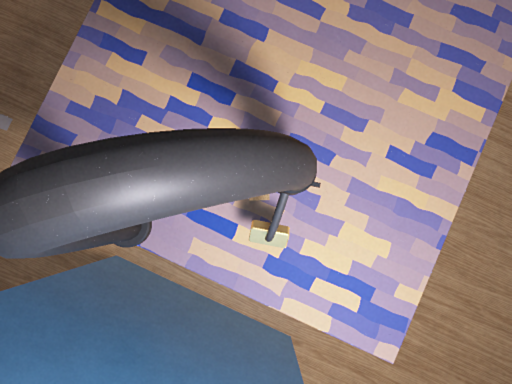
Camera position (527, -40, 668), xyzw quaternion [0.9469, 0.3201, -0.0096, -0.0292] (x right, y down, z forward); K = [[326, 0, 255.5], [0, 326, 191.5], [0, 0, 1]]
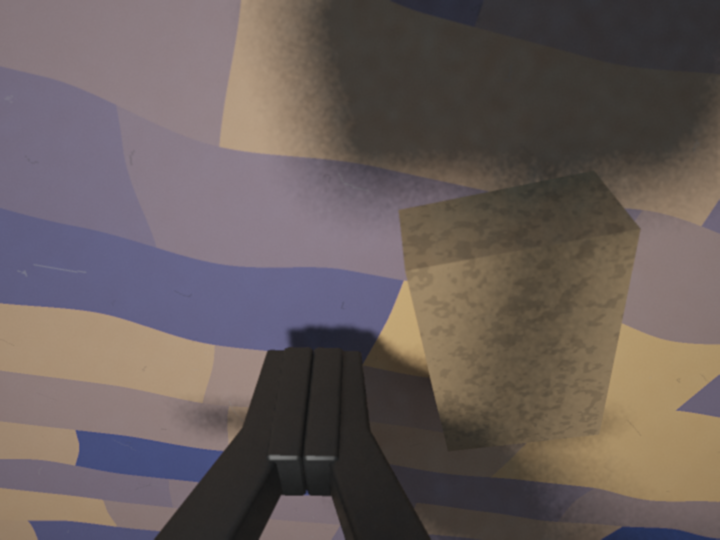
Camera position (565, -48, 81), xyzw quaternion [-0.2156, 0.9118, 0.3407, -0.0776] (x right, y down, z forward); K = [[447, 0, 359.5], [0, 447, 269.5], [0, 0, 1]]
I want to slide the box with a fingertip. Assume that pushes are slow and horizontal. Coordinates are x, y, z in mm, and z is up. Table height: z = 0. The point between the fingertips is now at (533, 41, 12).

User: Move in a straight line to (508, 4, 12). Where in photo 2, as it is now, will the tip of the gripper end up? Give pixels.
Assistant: (484, 310)

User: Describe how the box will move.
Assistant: It slides, and turns clockwise by about 25° (seen from above).

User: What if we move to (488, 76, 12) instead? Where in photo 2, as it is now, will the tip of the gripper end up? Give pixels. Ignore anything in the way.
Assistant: (400, 464)

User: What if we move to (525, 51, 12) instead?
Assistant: (328, 396)
